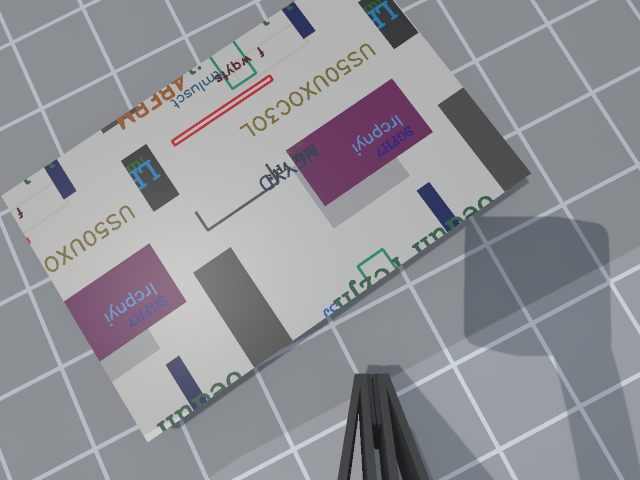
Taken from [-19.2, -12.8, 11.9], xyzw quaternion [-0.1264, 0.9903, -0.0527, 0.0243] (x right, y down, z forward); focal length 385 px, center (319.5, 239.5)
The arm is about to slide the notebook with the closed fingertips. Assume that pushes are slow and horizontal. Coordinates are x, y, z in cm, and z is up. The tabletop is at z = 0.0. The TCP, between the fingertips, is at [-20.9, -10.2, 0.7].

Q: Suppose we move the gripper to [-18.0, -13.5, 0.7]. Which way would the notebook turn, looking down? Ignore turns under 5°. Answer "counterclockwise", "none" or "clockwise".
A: none
